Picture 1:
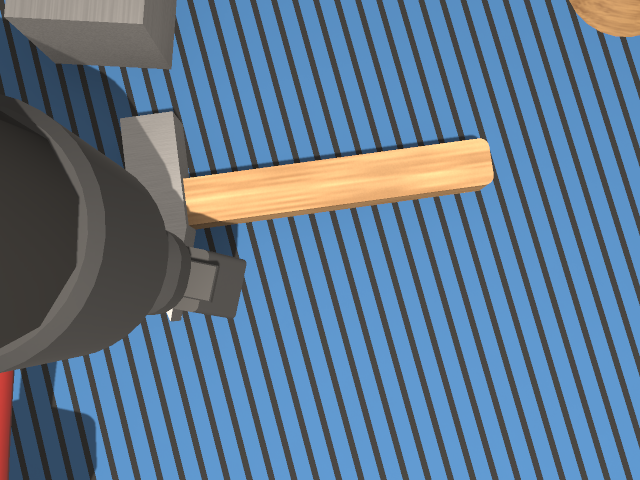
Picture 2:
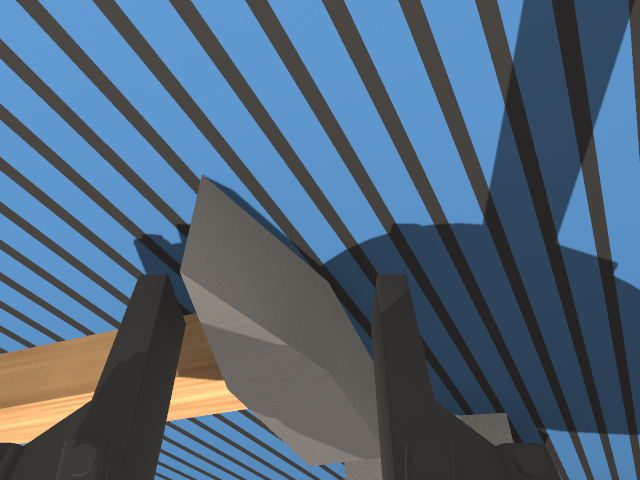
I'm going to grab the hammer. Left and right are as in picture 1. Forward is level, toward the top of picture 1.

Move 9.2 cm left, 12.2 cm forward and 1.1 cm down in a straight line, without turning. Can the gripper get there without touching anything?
No.
